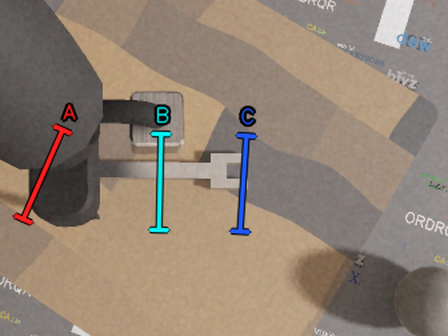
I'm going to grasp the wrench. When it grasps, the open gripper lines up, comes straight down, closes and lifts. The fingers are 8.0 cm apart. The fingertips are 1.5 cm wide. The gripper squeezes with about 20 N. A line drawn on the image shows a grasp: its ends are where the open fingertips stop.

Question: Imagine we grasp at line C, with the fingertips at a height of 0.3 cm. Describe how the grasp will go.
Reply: It's held firmly, and lifts cleanly.
